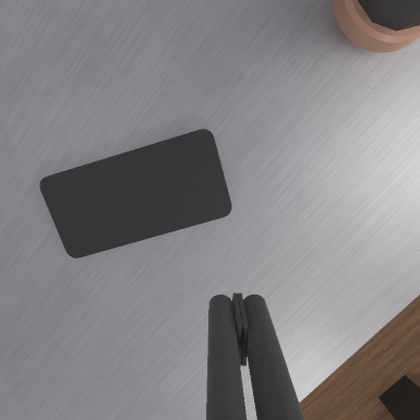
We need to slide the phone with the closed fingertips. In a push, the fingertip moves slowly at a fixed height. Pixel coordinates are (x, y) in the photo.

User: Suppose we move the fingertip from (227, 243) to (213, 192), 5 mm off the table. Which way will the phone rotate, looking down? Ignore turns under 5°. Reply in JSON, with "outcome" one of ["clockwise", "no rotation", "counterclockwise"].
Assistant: {"outcome": "counterclockwise"}
